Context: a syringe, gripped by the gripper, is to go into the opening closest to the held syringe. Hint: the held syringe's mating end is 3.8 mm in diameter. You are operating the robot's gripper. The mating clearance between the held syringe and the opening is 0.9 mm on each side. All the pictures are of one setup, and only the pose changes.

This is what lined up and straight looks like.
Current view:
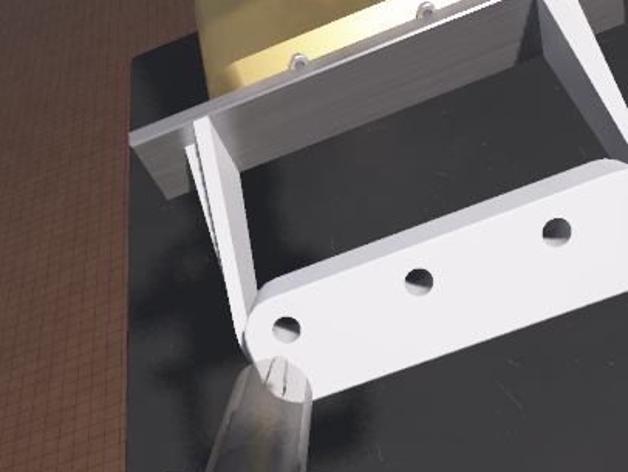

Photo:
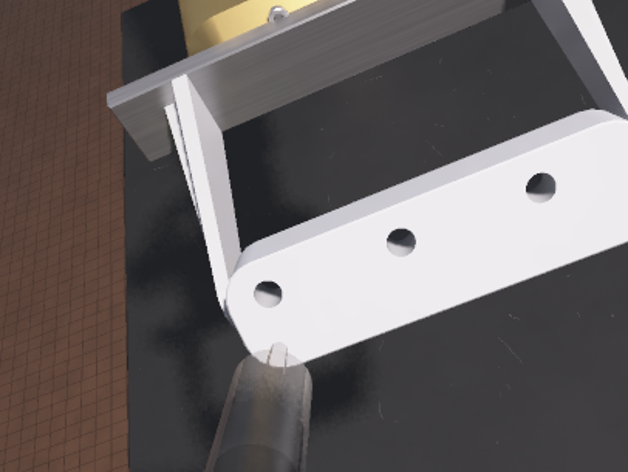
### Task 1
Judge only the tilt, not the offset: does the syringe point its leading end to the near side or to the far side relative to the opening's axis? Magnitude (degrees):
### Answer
0 deg

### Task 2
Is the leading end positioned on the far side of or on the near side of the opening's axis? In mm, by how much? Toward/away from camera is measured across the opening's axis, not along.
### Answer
Far side, 2.8 mm

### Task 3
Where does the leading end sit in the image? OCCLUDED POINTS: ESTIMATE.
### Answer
(279, 350)

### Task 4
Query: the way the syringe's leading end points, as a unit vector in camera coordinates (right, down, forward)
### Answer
[-0.01, -0.42, 0.91]

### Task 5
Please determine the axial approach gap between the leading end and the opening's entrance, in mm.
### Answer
19.3 mm

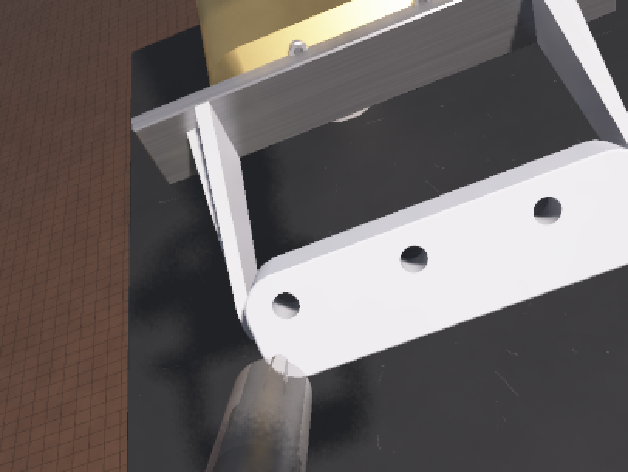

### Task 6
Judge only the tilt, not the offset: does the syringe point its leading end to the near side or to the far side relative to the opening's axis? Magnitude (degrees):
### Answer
0 deg

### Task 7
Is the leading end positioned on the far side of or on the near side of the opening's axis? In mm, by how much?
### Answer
Far side, 2.5 mm

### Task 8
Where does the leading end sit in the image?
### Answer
(279, 362)

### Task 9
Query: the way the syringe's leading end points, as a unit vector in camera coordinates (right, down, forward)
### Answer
[-0.01, -0.37, 0.93]

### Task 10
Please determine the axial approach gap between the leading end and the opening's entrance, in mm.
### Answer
25.5 mm

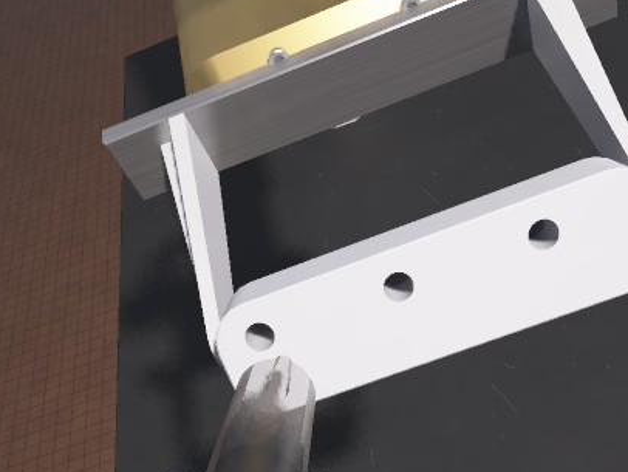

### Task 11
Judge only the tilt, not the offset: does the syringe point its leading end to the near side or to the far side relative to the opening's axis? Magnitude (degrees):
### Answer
0 deg

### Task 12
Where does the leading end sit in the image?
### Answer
(283, 363)

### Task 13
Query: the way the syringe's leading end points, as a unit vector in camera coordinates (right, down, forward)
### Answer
[0.00, -0.37, 0.93]

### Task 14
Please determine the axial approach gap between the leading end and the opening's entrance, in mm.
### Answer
10.7 mm
